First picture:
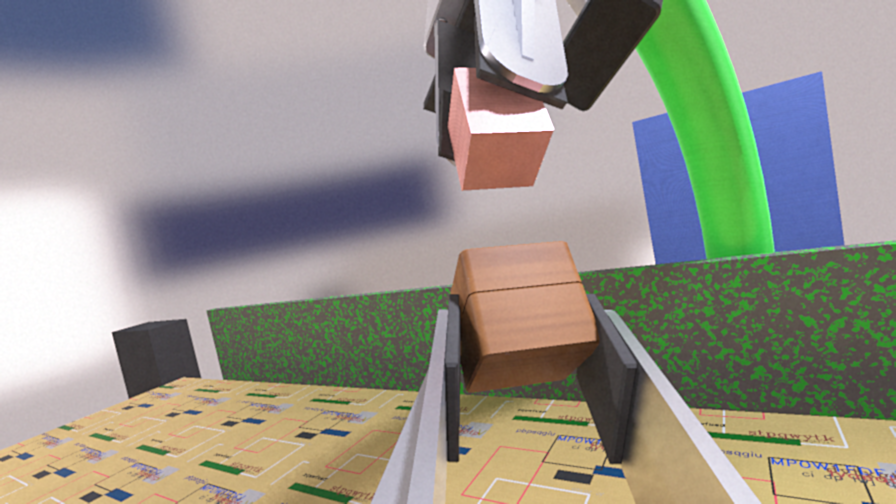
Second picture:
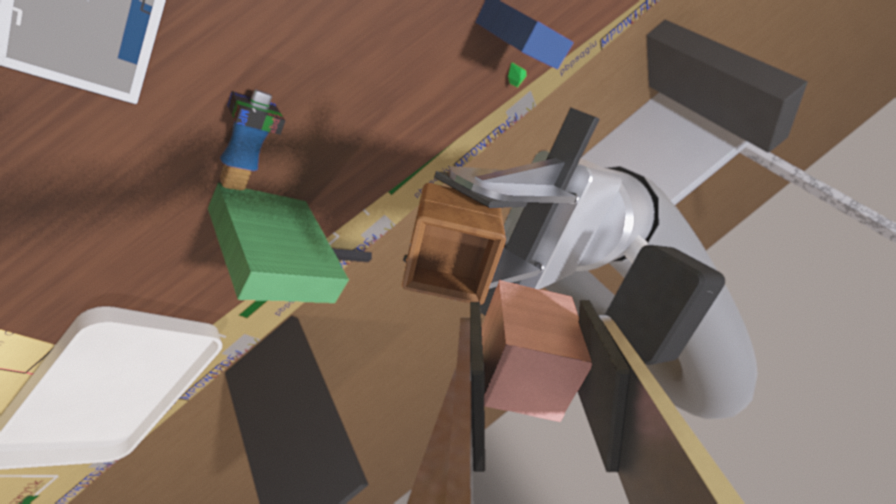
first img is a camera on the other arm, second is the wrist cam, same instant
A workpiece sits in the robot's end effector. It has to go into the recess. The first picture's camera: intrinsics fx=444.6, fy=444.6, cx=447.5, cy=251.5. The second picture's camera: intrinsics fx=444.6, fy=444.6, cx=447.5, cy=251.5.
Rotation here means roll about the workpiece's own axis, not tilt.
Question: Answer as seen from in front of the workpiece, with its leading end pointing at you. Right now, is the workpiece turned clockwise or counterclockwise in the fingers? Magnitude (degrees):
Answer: 16.7 degrees counterclockwise

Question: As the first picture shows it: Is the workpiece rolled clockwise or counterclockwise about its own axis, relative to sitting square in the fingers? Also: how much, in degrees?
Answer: 16.7 degrees counterclockwise

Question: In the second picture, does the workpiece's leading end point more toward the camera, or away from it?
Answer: away
